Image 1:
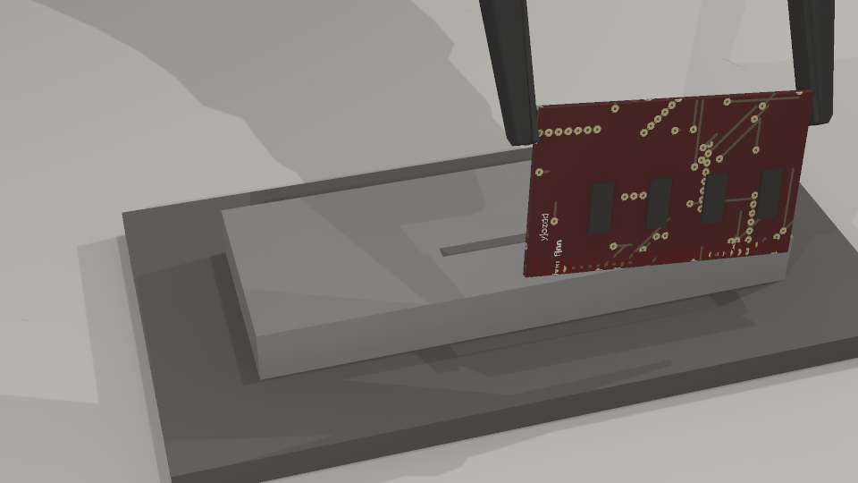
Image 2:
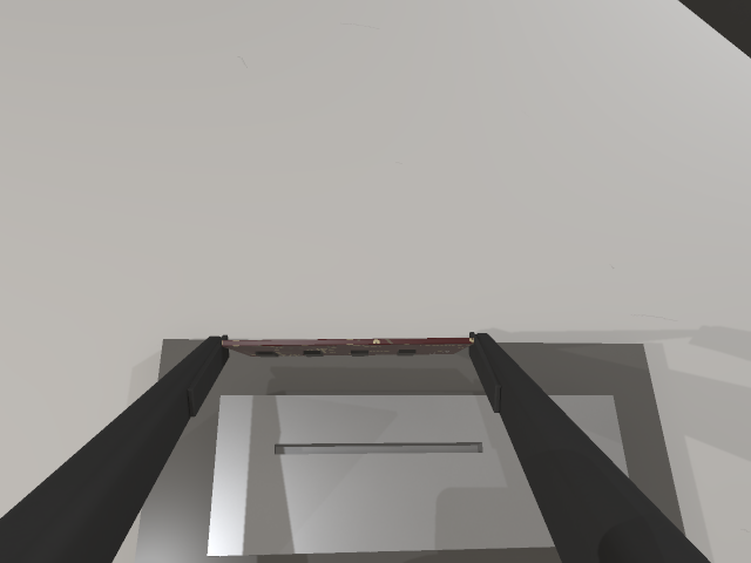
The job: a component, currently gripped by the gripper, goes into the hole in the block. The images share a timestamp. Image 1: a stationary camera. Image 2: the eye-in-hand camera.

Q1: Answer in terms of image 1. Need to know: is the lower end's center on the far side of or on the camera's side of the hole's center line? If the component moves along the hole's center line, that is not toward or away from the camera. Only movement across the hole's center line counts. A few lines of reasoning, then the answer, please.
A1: Lower end at (659, 263), hole at (571, 229)
Gap along the axis ≈ 10.3 mm
Pushed straight in, it lands at (653, 297)
Its miss has a component of 56.5 px towards the camera
Scale that way ≈ 2.62 px/mm
Offset = 56.5 / 2.62 = 21.6 mm
Final answer: camera's side
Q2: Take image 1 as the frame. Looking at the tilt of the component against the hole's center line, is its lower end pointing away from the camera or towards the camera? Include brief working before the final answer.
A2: Lower end at (659, 263)
30 mm back along its center line: (673, 141)
If it were straight, that would be at (675, 157)
The difference has a component of 19.9 px away from the camera
At about 2.59 px/mm, that's 19.9 / 2.59 = 7.7 mm
Its top leans asin(7.7 / 30) = 15° that way, so its lower end points towards the camera
Final answer: towards
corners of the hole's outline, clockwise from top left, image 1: (439, 248), (693, 203), (699, 211), (443, 256)
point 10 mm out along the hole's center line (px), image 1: (574, 197)
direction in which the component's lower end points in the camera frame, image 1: [-0.04, 0.91, 0.41]
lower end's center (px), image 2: (352, 352)
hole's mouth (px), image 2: (380, 448)
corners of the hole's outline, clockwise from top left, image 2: (274, 443), (482, 442), (483, 452), (274, 454)
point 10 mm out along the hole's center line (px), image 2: (384, 442)
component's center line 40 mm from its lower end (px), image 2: (348, 341)
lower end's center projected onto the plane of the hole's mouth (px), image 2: (350, 362)
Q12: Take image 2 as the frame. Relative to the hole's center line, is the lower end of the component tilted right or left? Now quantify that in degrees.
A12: right, 5°
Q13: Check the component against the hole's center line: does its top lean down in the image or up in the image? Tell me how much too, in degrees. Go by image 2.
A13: down, 14°
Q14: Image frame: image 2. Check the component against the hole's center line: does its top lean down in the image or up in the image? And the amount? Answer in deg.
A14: down, 14°
